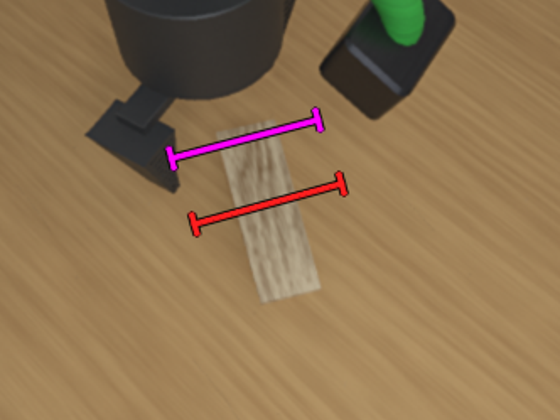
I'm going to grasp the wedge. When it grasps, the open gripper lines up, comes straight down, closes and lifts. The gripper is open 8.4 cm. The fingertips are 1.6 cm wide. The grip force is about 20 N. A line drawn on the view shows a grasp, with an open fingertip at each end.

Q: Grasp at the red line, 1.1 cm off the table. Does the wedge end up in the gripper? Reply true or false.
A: true
